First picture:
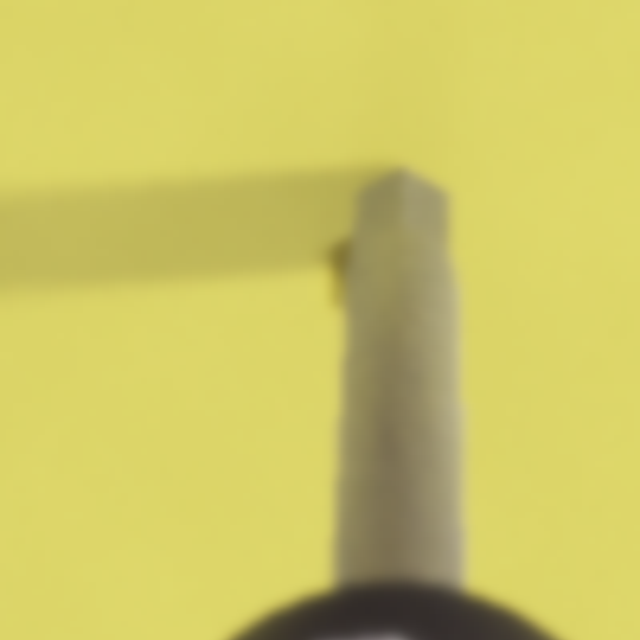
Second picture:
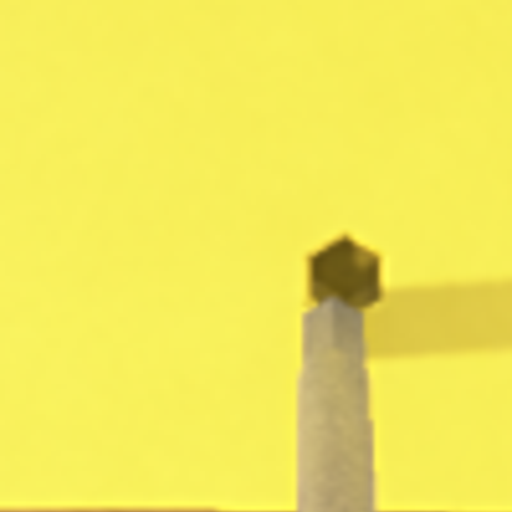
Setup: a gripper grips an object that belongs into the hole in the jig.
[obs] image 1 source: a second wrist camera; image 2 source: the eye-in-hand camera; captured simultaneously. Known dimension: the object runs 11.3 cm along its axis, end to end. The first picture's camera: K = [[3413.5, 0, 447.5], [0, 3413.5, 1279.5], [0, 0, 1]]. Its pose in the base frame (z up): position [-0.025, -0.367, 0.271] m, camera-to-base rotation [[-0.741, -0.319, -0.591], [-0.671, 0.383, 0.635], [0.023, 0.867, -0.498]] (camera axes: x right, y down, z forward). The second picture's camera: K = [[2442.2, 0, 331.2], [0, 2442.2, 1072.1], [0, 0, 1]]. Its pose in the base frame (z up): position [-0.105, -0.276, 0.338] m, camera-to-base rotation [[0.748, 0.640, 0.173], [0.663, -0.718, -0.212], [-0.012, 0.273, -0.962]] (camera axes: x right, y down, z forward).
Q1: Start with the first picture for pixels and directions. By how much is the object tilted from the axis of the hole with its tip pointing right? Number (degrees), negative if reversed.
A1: 1
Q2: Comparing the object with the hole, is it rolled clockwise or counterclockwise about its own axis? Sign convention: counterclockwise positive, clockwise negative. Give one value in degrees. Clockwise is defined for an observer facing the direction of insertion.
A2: 0
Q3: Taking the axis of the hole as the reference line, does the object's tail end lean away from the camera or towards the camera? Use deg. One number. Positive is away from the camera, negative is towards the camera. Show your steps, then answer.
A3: Tip at (402, 217)
30 mm back along its center line: (399, 443)
If it were straight, that would be at (415, 528)
The difference has a component of 81.9 px towards the camera
At about 19.96 px/mm, that's 81.9 / 19.96 = 4.1 mm
Its tail end leans asin(4.1 / 30) = 8° that way, so its tip points away from the camera
So: -8
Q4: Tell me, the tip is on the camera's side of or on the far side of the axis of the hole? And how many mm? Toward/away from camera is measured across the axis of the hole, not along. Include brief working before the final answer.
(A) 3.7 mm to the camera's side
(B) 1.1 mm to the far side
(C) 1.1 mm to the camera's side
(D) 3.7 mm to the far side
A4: The first picture: tip at (402, 217), hole at (382, 280)
The second picture: tip at (332, 329), hole at (346, 279)
Let g be the gap along the axis, d the offset away from the first picture's camera, and s the offset to the right in the first picture
s ≈ 1.2 mm
In the first picture it looks -3.1 mm out along the axis: 0.46 g + 0.89 d - 0.01 s = -3.1
In the second picture it looks 3.8 mm out along the axis: 0.25 g - 0.97 d + 0.06 s = 3.8
Solving: g = 0.5 mm, d = -3.7 mm
So: A
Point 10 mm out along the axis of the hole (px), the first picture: (385, 376)
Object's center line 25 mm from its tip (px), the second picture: (335, 475)
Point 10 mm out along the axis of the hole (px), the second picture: (344, 315)
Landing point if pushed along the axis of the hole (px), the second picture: (332, 328)
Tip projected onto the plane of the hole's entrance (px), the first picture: (402, 213)
